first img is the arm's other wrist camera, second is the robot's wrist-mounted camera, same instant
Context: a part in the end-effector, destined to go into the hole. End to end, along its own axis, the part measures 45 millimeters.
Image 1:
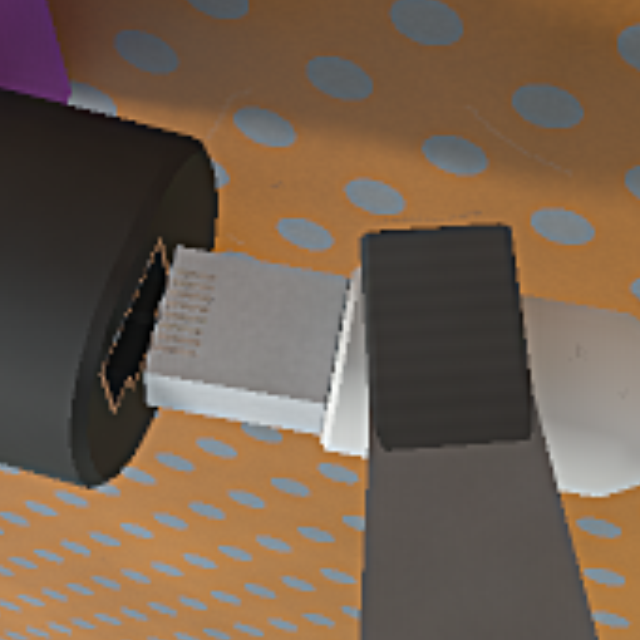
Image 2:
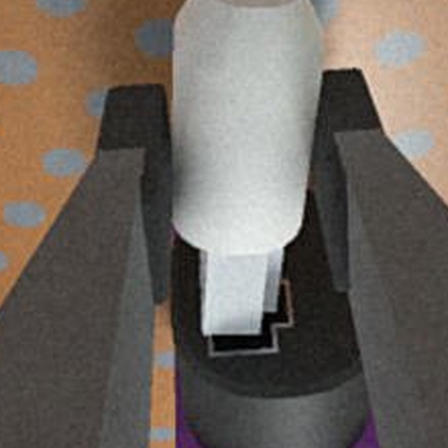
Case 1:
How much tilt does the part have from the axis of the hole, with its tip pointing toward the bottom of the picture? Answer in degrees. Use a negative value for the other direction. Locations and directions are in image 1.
+5

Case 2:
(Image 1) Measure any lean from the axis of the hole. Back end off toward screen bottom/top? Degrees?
Toward screen top, 5°

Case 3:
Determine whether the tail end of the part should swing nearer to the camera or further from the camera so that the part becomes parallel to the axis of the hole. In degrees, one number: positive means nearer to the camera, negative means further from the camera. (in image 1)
+8

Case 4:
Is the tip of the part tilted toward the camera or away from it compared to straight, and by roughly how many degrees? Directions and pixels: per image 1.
Toward the camera, 8°

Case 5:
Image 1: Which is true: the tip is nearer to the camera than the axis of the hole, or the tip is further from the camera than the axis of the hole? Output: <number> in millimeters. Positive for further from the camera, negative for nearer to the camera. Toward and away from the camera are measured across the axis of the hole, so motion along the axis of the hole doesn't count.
-1

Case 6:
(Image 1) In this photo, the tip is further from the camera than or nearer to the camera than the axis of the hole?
Nearer

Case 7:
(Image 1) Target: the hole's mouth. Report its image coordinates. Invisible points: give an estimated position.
(136, 325)

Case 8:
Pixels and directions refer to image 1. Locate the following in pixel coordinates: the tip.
(159, 324)

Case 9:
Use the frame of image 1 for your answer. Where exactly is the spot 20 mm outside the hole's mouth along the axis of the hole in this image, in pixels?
(363, 387)

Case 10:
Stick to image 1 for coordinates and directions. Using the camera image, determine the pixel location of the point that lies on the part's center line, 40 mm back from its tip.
(627, 406)

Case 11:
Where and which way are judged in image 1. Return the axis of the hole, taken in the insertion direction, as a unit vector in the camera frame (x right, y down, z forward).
[-0.96, -0.24, 0.11]

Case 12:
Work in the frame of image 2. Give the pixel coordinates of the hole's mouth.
(240, 306)

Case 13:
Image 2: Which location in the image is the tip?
(228, 296)

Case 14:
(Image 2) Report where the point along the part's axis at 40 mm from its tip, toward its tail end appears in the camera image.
(250, 23)

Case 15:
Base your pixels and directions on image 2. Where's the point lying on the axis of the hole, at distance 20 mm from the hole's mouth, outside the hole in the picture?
(235, 207)

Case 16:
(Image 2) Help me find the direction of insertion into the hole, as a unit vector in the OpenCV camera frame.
[0.03, 0.70, 0.71]

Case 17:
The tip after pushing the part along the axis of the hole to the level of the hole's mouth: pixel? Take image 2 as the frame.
(229, 306)

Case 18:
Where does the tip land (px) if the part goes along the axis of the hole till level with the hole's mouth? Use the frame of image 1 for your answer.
(134, 317)
